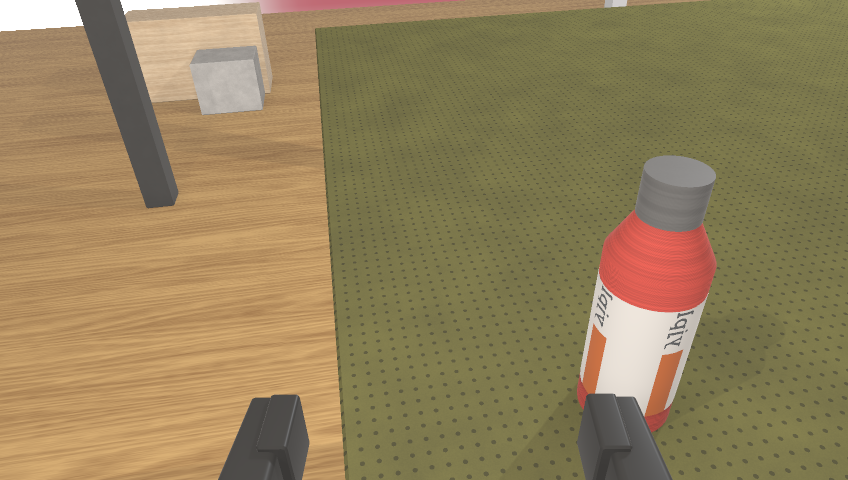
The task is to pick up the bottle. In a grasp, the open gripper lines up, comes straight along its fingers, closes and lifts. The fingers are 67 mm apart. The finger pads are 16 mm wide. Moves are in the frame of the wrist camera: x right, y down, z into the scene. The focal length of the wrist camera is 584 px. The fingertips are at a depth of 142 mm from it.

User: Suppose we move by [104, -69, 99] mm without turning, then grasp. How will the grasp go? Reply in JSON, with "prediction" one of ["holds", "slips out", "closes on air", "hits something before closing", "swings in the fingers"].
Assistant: {"prediction": "holds"}
